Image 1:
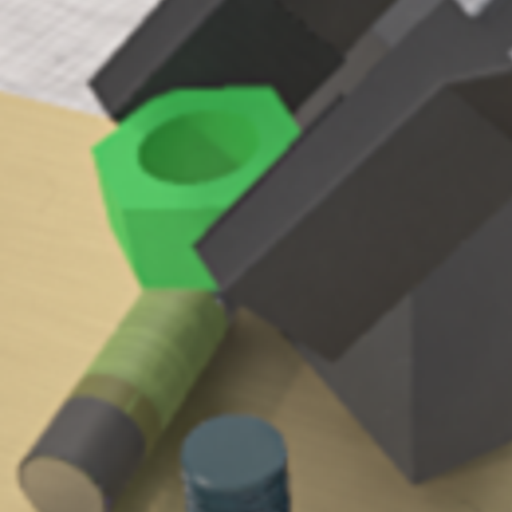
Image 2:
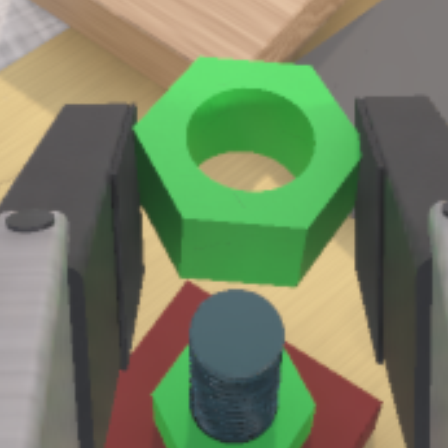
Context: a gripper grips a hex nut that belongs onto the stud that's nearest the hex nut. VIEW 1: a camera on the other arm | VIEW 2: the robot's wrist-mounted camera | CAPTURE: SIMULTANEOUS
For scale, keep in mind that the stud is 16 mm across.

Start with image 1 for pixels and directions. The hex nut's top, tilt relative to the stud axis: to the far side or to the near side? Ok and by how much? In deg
1° to the far side
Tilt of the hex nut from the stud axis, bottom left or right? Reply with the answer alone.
Right
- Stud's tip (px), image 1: (233, 449)
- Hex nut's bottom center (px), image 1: (215, 227)
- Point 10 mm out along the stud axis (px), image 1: (229, 399)
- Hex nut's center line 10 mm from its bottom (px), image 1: (203, 168)
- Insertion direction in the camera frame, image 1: [0.05, 0.82, 0.57]
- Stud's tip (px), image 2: (237, 331)
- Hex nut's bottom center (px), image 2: (243, 200)
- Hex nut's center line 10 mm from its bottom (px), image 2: (248, 155)
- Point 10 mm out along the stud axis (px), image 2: (238, 304)
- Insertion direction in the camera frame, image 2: [-0.02, 0.59, 0.80]
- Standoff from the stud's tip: 41.4 mm
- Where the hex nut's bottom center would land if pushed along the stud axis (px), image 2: (237, 331)
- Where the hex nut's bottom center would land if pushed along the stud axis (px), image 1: (233, 449)
